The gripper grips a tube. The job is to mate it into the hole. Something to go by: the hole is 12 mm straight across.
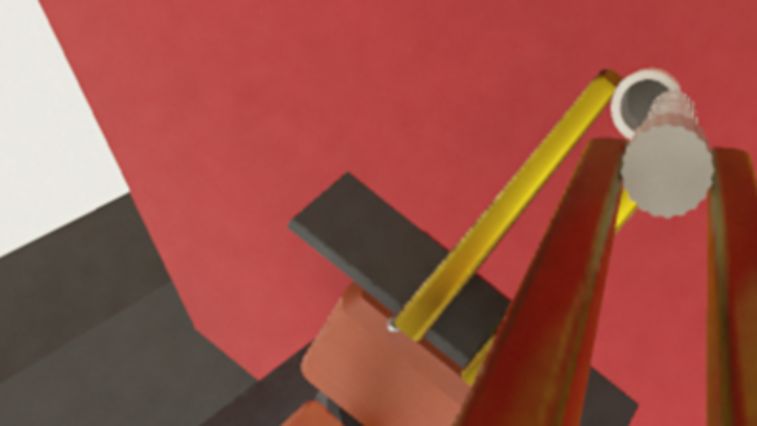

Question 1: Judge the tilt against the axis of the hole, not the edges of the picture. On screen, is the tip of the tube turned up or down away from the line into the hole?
up
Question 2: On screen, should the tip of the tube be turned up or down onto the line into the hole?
down
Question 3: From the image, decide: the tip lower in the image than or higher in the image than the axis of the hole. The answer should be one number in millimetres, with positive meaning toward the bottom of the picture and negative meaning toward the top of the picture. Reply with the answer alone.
1.4
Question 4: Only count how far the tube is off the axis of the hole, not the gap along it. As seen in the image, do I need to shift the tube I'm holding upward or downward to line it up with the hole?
upward
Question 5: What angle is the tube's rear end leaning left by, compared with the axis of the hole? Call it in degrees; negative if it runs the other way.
1
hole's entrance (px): (647, 107)
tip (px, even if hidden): (673, 113)
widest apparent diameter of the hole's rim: 57 px
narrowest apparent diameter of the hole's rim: 56 px
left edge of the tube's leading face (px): (651, 114)
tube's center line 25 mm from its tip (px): (671, 131)
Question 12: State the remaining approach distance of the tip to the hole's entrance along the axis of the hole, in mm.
Hard to tell when looking along the axis: roughly 0 to 4 mm. A side view would settle it.
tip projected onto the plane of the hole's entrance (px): (673, 113)
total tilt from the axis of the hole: 3°
